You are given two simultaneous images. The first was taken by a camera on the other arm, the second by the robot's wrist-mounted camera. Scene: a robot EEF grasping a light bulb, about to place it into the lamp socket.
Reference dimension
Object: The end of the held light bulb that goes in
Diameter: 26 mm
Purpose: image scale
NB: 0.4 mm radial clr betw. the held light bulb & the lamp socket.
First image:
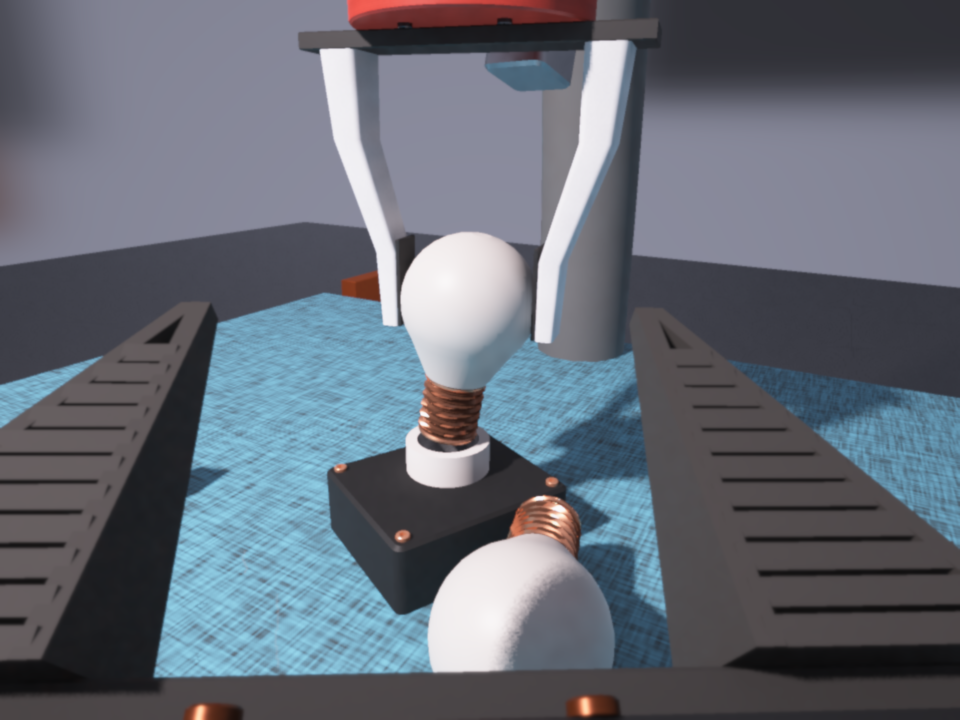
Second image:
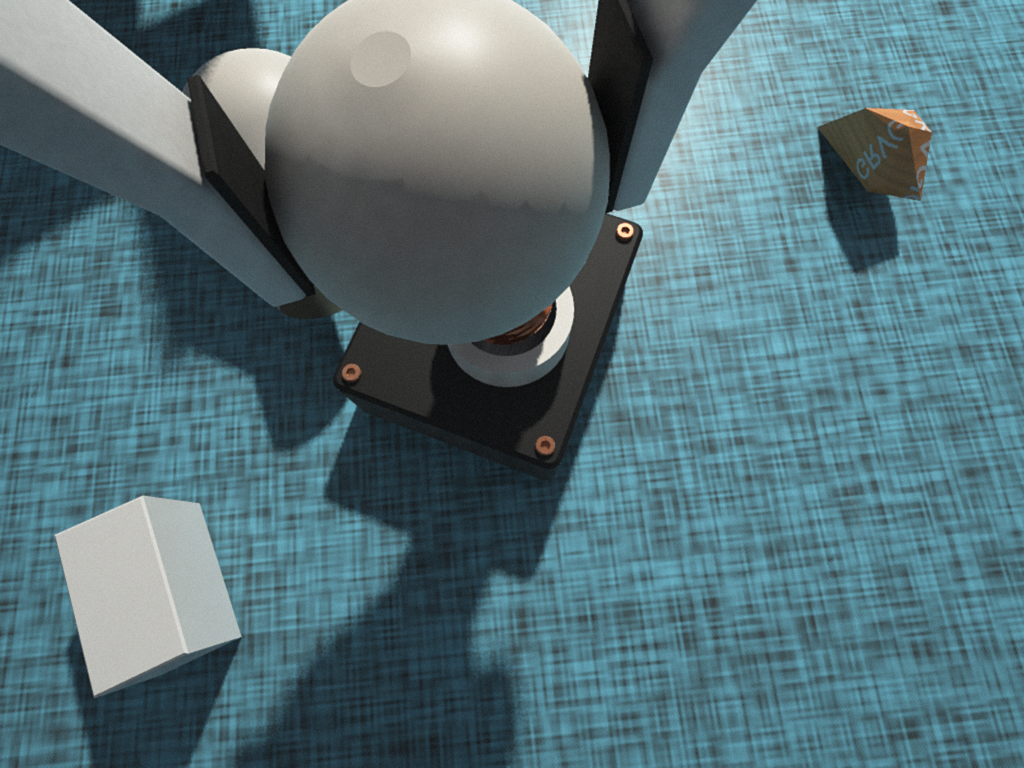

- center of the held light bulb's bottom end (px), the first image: (446, 431)
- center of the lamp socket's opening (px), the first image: (448, 438)
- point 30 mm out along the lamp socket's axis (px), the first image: (447, 372)
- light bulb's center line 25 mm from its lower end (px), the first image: (456, 378)
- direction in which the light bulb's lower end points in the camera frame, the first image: [-0.18, 0.92, 0.35]
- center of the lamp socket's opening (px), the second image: (506, 308)
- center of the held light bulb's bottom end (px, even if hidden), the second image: (505, 299)
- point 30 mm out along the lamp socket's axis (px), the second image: (502, 253)
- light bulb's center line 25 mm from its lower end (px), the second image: (485, 260)
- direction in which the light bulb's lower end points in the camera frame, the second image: [0.17, 0.20, 0.97]
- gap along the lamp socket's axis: 4 mm
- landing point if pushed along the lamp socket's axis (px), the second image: (505, 305)
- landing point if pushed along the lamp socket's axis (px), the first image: (446, 438)
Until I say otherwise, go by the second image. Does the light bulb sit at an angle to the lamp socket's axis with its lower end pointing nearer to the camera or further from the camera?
further
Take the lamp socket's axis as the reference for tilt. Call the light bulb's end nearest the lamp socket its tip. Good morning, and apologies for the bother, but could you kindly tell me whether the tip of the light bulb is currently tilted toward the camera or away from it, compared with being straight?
Away
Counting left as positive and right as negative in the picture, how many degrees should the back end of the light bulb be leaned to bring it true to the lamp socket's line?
-9°
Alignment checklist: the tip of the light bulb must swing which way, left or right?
left
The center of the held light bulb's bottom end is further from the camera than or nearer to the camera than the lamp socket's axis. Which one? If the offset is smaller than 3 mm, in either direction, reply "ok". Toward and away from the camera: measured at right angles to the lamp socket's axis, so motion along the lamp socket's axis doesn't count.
ok
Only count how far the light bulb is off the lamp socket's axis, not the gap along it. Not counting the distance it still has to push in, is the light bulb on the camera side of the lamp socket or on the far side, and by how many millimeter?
On the far side, 1 mm.
